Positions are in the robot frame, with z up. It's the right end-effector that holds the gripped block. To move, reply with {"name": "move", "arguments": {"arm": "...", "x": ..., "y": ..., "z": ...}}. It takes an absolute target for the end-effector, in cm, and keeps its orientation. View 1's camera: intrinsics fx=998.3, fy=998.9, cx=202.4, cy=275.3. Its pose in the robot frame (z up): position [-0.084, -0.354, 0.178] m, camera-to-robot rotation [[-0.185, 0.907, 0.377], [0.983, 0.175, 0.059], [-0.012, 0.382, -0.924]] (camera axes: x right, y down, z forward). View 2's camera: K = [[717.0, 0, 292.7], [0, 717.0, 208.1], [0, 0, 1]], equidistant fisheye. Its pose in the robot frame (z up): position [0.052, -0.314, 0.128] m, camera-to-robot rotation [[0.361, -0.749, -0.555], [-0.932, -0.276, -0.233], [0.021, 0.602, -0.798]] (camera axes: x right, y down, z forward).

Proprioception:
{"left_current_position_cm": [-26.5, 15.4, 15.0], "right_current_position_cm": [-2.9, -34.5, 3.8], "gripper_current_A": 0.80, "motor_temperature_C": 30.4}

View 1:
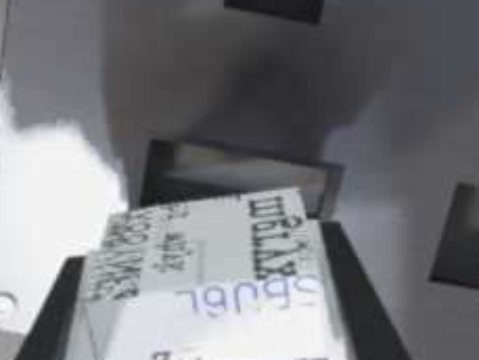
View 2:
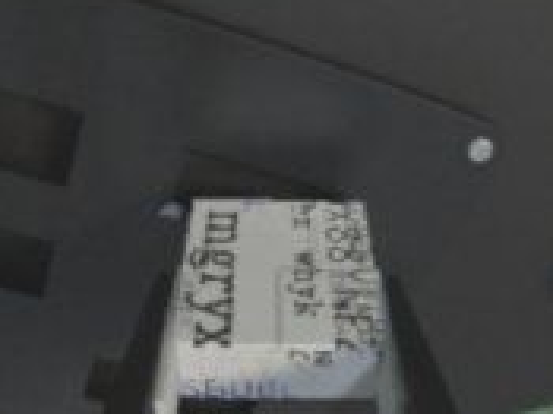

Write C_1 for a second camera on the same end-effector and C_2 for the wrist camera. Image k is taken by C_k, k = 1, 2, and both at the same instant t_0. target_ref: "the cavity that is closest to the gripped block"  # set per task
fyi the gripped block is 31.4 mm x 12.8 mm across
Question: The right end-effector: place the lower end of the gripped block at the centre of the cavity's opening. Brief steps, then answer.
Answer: Now at [-2.9, -34.5, 3.8]
Move by [-0.4, 0.4, -1.1]
x: -2.9 - 0.4 = -3.3
y: -34.5 + 0.4 = -34.1
z: 3.8 - 1.1 = 2.7
Answer: {"name": "move", "arguments": {"arm": "right", "x": -3.3, "y": -34.1, "z": 2.7}}
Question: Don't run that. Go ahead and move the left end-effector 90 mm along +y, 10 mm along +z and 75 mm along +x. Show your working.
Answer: Now at [-26.5, 15.4, 15.0]
Move by [7.5, 9.0, 1.0]
x: -26.5 + 7.5 = -19.0
y: 15.4 + 9.0 = 24.4
z: 15.0 + 1.0 = 16.0
Answer: {"name": "move", "arguments": {"arm": "left", "x": -19.0, "y": 24.4, "z": 16.0}}
